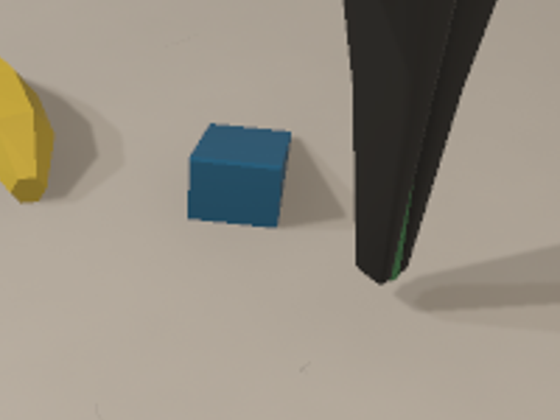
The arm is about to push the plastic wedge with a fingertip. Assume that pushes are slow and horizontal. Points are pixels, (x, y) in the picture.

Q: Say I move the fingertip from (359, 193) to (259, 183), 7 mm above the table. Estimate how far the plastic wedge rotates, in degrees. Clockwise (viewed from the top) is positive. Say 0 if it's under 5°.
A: 21
